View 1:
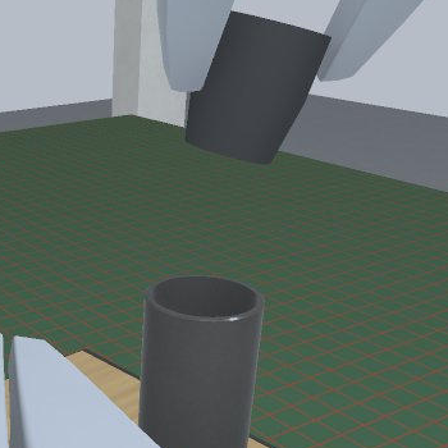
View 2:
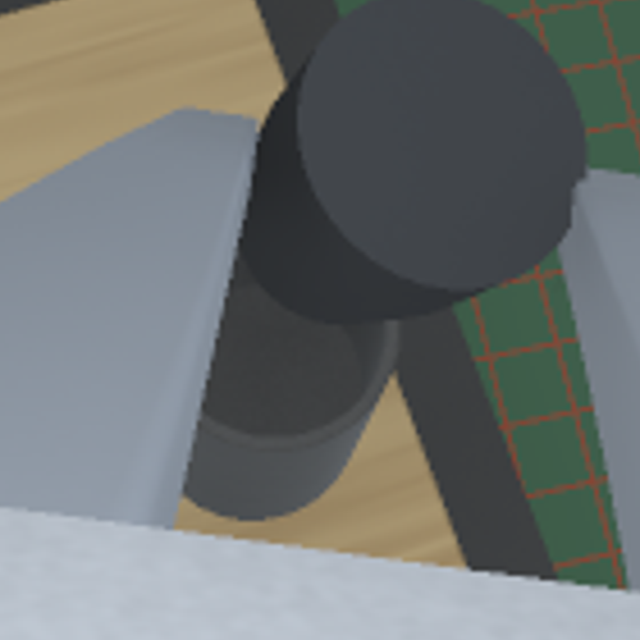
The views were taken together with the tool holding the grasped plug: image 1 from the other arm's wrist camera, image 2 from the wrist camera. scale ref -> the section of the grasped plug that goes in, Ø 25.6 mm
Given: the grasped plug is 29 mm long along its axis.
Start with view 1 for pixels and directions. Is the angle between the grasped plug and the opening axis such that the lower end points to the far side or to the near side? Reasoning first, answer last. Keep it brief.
If it were straight, the grasped plug would be seen about 77° from end-on
It's seen about 84° from end-on
Its top leans 84 - 77 = 7° to the far side, so its lower end points to the near side
Answer: near side
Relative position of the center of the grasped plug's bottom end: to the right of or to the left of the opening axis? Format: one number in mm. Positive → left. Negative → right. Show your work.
Lower end at (227, 151), opening at (204, 295)
Gap along the axis ≈ 35.3 mm
Pushed straight in, it lands at (214, 292)
Its miss has a component of 10.2 px right
Scale that way ≈ 4.1 px/mm
Offset = 10.2 / 4.1 = 2.5 mm
Answer: -2.5
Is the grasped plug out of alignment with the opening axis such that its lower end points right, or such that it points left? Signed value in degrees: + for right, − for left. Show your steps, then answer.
Lower end at (227, 151)
20 mm back along its center line: (256, 63)
If it were straight, that would be at (235, 61)
The difference has a component of 21.1 px right
At about 4.63 px/mm, that's 21.1 / 4.63 = 4.6 mm
Its top leans asin(4.6 / 20) = 13° that way, so its lower end points left
Answer: -13
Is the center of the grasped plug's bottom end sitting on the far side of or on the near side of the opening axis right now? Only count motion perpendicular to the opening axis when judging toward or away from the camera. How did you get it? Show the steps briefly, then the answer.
View 1: lower end at (227, 151), opening at (204, 295)
View 2: lower end at (333, 224), opening at (274, 325)
Let g be the gap along the axis, d the offset away from view 1's camera, and s the offset to the right in view 1
s ≈ 2.5 mm
In view 1 it looks 33.7 mm out along the axis: 0.92 g + 0.38 d = 33.7
In view 2 it looks 11.0 mm out along the axis: 0.26 g + 0.91 d - 0.31 s = 11.0
Solving: g = 35.5 mm, d = 2.8 mm
Answer: far side
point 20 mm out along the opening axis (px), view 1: (210, 218)
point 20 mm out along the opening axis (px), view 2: (286, 277)
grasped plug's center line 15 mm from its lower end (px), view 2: (388, 181)
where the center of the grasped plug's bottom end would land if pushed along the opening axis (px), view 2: (305, 317)
